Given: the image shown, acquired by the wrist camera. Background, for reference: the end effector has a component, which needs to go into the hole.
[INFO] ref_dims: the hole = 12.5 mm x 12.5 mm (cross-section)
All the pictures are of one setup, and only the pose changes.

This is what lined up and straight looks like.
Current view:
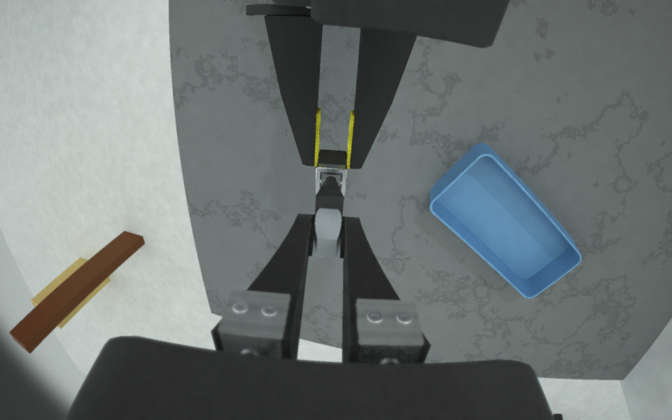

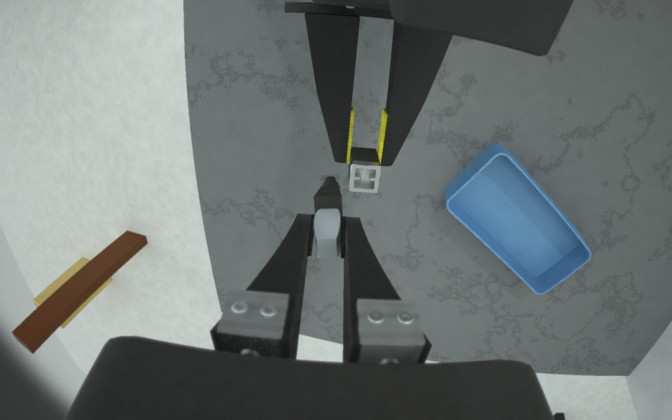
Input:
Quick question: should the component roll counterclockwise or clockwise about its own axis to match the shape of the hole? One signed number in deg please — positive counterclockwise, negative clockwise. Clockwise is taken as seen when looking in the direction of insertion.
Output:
-7
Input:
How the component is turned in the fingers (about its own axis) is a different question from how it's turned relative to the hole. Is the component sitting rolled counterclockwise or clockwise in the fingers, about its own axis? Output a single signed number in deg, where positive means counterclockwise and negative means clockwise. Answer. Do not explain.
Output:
7
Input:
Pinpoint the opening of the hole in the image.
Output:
[365, 179]

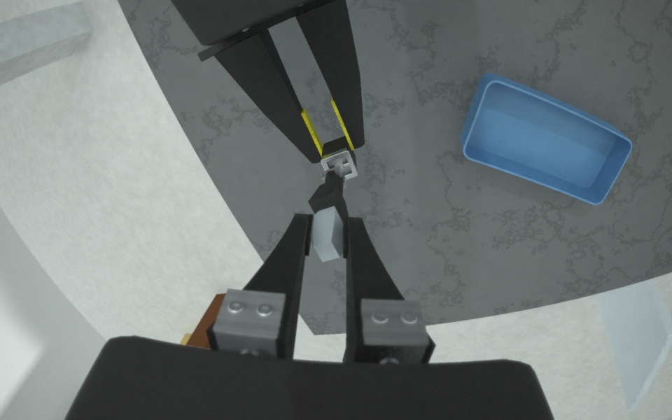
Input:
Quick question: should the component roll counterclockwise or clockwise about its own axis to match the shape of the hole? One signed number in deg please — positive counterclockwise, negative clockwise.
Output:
-1
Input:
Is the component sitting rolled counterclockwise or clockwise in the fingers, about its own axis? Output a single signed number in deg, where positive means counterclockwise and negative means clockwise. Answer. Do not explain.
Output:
27
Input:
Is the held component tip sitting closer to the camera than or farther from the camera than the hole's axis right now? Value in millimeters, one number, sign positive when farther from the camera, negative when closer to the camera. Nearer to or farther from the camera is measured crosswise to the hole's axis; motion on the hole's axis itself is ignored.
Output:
-0.2
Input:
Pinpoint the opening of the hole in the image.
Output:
[339, 168]

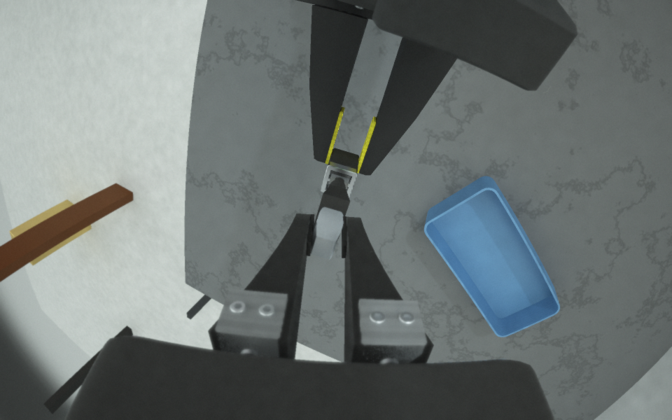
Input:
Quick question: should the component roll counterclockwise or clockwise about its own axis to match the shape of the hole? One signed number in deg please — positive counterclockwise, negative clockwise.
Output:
0
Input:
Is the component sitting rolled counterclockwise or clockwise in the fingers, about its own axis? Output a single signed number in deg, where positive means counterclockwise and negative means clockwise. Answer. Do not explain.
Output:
-12
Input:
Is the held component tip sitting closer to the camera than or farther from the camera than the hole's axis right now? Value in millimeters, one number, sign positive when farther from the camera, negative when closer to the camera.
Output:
0.6
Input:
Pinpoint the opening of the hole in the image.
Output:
[338, 182]

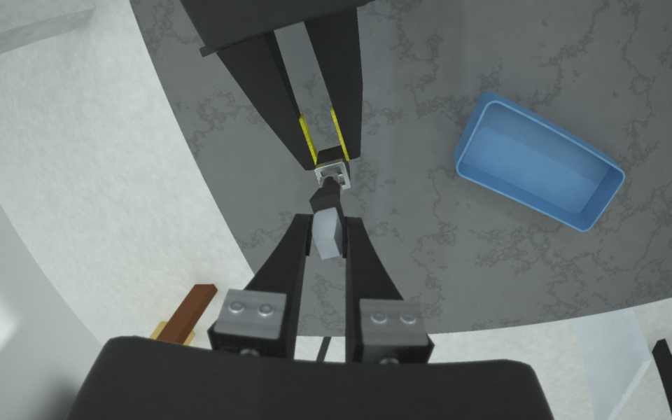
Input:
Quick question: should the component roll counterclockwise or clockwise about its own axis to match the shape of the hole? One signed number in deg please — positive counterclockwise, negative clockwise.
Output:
0
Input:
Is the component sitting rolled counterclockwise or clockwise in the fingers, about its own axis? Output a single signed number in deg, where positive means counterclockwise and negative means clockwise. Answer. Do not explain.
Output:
20
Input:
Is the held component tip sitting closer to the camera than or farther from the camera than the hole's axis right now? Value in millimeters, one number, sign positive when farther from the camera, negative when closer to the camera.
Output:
-0.3
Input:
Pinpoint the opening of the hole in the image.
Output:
[332, 178]

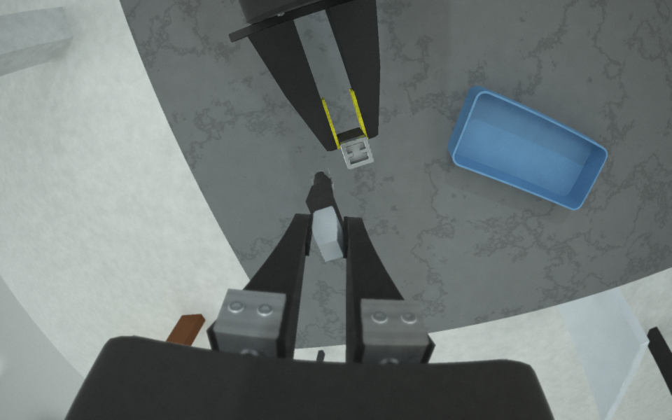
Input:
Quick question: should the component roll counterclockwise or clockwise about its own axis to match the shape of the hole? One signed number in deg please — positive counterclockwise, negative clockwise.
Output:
-1
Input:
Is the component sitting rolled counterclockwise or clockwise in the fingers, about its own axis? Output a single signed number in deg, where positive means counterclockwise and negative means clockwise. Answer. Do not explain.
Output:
22
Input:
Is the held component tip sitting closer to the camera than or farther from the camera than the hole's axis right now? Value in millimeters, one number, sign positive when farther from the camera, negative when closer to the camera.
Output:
0.7
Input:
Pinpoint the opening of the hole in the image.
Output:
[357, 153]

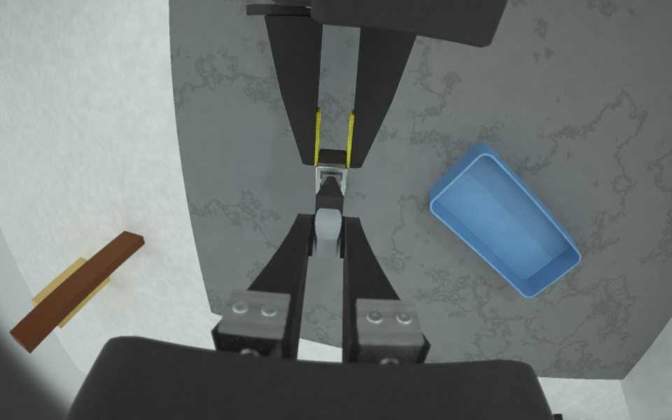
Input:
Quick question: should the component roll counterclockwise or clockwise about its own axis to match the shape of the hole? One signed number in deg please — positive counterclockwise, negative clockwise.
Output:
0
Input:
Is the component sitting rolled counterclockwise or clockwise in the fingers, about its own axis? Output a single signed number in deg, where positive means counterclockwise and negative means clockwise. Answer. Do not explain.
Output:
0
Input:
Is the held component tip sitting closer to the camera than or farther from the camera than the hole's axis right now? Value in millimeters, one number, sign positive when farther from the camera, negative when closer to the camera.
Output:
0.1
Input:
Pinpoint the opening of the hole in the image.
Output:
[330, 181]

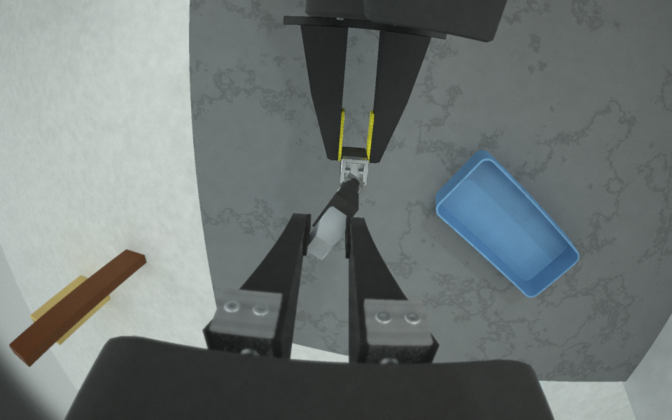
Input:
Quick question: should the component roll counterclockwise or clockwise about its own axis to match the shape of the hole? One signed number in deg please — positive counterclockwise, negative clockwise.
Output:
29
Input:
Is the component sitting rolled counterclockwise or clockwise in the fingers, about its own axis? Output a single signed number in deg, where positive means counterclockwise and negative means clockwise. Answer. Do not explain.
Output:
-28
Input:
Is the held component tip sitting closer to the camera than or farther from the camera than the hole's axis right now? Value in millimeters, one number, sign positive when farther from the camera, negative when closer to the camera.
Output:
-3.2
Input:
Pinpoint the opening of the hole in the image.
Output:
[354, 172]
